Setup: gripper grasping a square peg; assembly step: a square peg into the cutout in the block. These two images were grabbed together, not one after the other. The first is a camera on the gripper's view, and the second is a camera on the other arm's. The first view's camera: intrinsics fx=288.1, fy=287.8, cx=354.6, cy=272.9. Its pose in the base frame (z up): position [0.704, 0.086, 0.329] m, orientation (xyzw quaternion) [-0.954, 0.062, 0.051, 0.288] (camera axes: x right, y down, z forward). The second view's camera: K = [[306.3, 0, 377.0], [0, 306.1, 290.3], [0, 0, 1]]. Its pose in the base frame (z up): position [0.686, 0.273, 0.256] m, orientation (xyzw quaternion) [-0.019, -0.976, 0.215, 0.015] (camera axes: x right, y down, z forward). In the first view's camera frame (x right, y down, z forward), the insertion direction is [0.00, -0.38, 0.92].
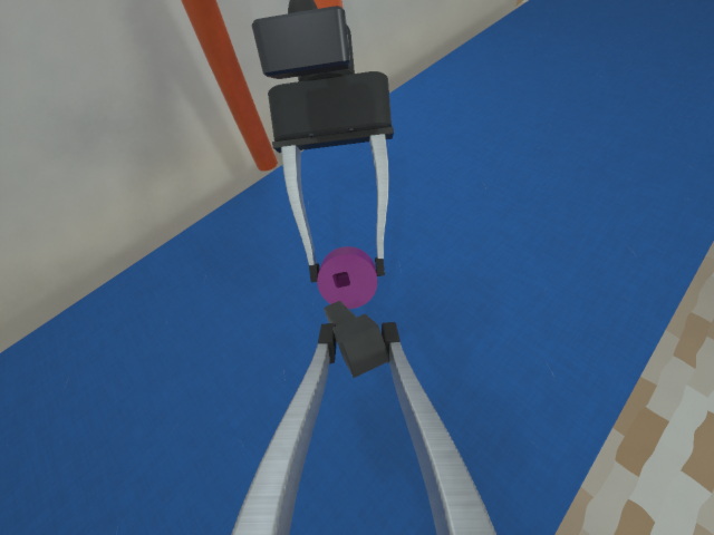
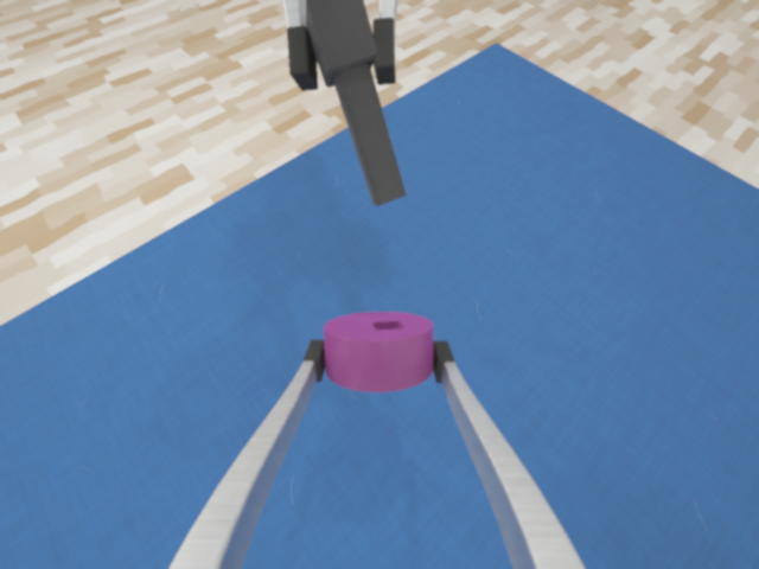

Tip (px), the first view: (335, 312)
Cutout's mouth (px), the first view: (341, 279)
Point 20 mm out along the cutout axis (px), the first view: (340, 289)
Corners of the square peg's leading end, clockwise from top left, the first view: (322, 307), (341, 299), (347, 317), (329, 325)
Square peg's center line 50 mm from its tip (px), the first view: (353, 335)
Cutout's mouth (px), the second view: (388, 325)
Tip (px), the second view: (389, 200)
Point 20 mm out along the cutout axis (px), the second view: (387, 284)
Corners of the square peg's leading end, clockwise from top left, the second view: (372, 204), (399, 194), (408, 195), (378, 206)
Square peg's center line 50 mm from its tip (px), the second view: (351, 75)
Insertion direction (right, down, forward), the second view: [0.02, 0.99, 0.16]
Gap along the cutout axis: 59.1 mm
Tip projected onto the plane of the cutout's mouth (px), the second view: (391, 325)
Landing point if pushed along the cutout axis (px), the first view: (339, 279)
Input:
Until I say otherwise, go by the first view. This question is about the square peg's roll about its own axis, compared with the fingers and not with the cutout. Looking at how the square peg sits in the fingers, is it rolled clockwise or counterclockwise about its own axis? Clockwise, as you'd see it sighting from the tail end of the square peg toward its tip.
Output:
Counterclockwise
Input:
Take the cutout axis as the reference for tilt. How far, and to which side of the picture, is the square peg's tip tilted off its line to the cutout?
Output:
13.3° to the left
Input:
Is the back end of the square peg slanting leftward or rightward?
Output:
It slants rightward.
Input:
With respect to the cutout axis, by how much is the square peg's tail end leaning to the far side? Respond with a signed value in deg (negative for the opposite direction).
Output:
-17.0
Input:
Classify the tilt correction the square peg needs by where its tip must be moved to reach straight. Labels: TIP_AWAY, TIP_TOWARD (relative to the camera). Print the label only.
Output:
TIP_TOWARD
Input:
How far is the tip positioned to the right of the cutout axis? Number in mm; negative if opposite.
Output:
-1.9
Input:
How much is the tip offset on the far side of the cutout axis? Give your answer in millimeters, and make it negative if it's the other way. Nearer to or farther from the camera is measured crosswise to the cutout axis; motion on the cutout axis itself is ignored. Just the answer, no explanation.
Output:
-0.7
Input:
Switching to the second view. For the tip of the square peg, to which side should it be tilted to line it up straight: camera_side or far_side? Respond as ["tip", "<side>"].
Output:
["tip", "camera_side"]
